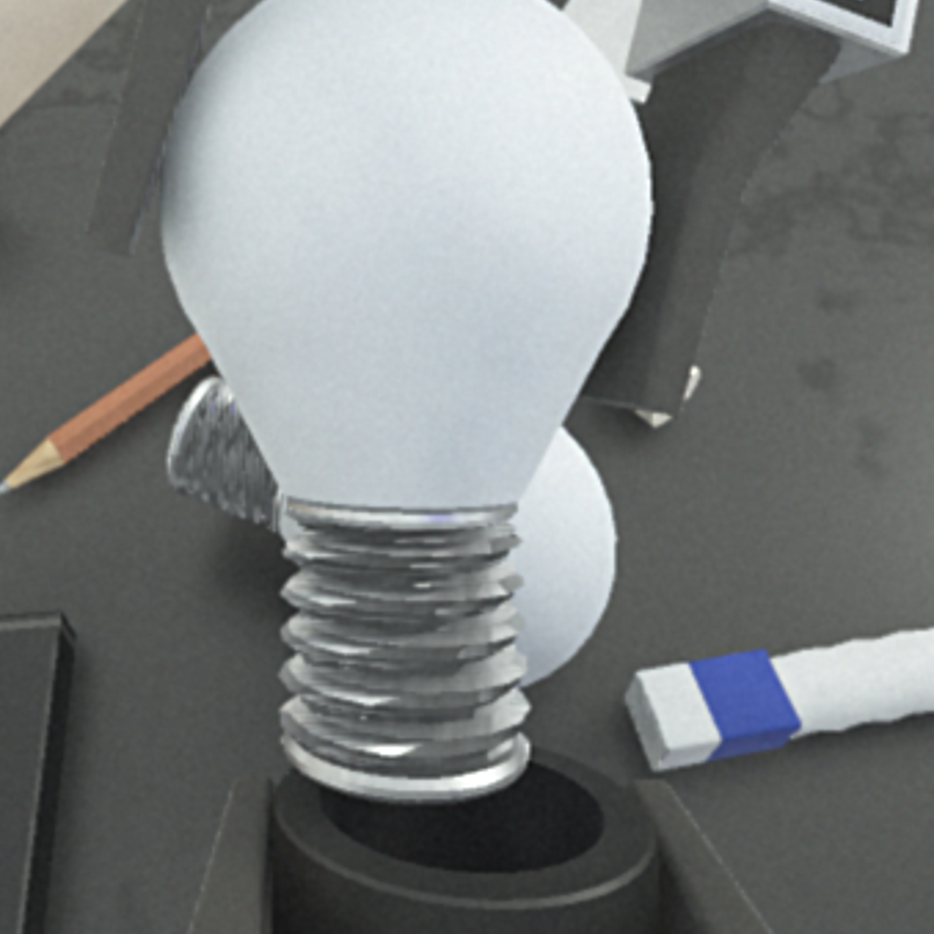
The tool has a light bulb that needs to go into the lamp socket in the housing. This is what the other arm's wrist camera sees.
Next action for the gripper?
Shift the light bulb 5.4 mm right and 3.8 mm closer to the camera. Then guide it straight in.
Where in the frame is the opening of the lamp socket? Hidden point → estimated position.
(457, 799)
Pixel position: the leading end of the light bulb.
(403, 752)
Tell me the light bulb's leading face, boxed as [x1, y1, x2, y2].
[290, 712, 519, 804]
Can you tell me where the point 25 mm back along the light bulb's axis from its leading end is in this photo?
(400, 501)
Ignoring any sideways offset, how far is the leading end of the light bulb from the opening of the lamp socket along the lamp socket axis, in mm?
2.5 mm
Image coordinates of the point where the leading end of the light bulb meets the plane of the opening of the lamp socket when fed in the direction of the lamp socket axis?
(403, 778)
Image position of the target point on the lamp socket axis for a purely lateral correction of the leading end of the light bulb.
(456, 771)
